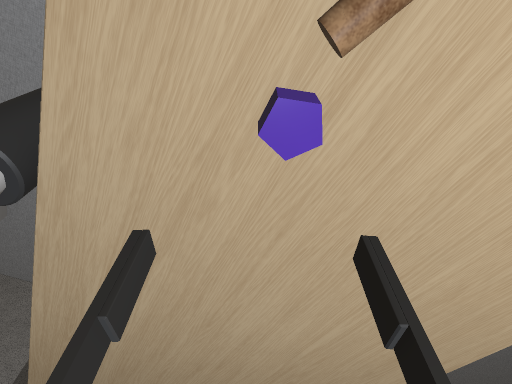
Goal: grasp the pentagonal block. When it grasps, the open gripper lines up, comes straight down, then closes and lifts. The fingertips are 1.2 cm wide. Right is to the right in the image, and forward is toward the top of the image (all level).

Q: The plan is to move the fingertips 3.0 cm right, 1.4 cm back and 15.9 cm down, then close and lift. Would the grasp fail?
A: No

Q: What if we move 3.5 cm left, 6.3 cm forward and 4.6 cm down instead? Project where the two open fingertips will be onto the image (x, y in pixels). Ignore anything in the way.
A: (57, 17) and (256, 22)

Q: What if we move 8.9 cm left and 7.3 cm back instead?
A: (13, 341) and (150, 344)
